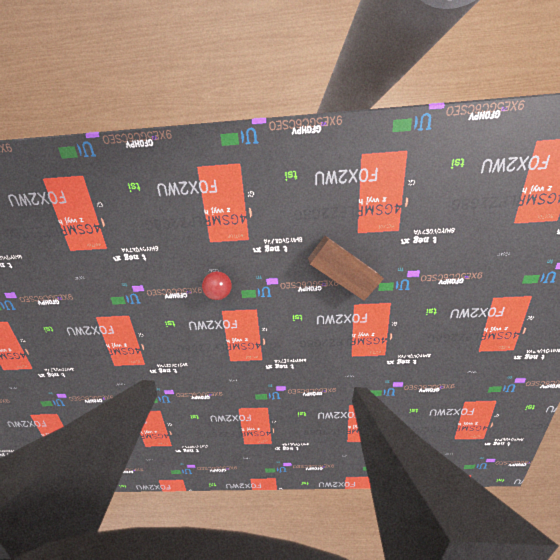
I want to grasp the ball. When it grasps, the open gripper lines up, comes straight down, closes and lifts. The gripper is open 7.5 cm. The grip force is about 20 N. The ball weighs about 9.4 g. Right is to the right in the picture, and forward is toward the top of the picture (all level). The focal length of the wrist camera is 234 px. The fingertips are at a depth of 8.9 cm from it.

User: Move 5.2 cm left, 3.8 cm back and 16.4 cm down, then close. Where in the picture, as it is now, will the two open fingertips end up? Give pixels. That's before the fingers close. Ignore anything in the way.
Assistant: (193, 297) and (261, 299)

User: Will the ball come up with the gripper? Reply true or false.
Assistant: false

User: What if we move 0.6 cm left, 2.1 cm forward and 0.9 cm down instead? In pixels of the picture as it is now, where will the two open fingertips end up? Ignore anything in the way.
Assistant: (143, 325) and (337, 331)

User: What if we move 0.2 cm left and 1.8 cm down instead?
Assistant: (172, 355) and (337, 361)
